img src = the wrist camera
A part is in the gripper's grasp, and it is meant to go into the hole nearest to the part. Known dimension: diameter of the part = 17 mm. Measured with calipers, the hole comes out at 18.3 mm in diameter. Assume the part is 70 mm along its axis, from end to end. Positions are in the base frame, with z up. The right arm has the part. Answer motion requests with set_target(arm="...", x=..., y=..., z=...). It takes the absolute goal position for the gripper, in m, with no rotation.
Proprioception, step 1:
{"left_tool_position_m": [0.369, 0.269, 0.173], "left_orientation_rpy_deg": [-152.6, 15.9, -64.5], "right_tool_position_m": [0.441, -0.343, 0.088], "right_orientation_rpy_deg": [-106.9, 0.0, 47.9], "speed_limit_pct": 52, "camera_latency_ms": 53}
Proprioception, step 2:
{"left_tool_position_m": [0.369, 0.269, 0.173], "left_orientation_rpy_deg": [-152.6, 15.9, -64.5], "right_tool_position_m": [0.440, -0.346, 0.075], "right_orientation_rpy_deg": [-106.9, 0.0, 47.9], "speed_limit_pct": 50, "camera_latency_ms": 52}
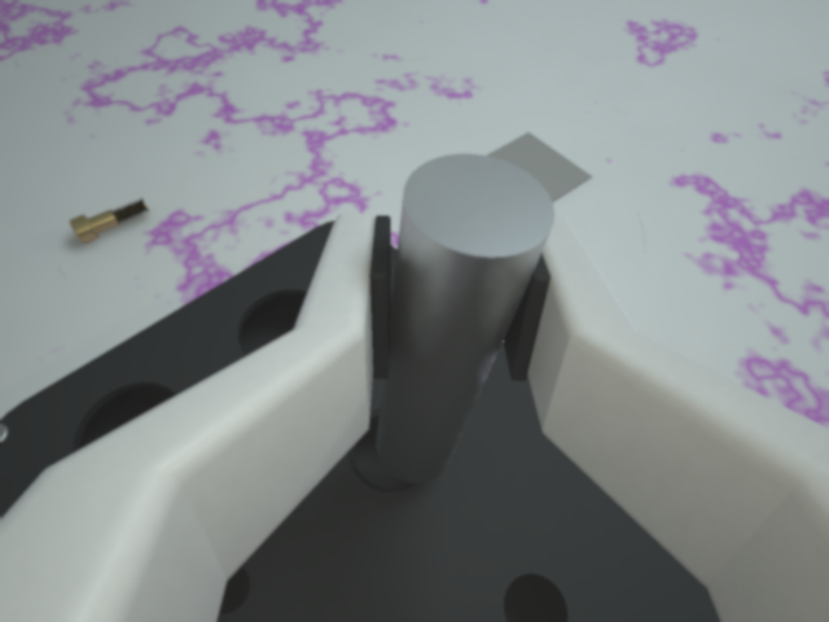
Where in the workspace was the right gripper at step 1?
[0.441, -0.343, 0.088]

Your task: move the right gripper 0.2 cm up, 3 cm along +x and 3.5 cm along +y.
set_target(arm="right", x=0.470, y=-0.311, z=0.077)
